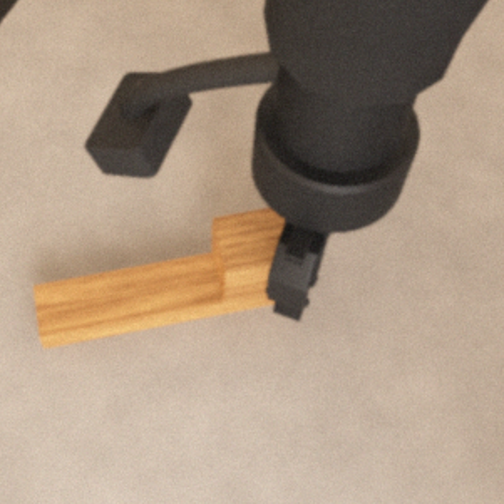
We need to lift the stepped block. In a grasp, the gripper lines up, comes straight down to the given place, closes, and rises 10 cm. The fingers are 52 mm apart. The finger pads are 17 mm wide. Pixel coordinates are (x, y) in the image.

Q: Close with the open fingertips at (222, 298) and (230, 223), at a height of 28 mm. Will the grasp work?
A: Yes
